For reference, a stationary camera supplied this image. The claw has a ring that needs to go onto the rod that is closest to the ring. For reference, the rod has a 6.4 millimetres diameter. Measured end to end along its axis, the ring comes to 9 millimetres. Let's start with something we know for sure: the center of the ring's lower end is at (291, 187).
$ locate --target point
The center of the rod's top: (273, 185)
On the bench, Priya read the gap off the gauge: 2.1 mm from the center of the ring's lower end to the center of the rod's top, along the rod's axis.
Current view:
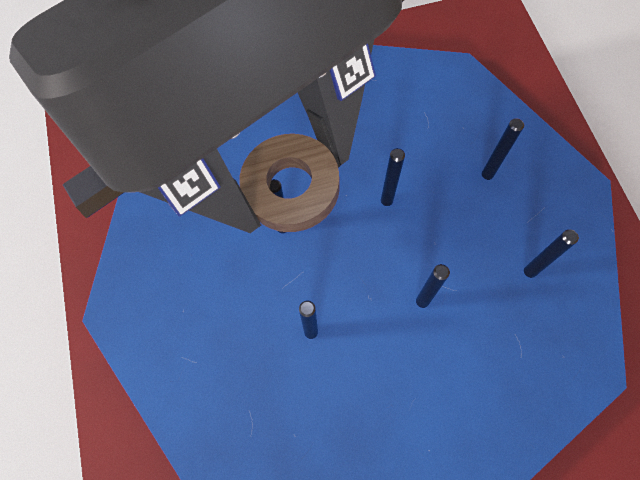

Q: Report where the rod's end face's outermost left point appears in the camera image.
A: (267, 186)
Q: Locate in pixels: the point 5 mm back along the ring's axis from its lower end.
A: (290, 181)
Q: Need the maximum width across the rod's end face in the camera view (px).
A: 12 px
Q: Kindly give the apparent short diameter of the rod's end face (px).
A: 10 px
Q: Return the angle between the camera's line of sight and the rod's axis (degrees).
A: 28 degrees
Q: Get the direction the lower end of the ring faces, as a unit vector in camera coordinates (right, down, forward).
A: [0.06, 0.33, 0.94]
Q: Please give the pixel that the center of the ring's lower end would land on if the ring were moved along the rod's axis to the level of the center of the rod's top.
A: (291, 189)
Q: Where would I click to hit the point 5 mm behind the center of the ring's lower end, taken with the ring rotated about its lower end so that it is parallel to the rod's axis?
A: (290, 181)
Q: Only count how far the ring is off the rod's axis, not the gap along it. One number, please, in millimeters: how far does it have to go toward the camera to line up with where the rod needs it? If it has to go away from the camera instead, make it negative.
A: -3.4 mm
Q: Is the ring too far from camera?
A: No
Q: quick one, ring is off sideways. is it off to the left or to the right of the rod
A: to the right
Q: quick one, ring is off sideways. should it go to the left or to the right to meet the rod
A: to the left
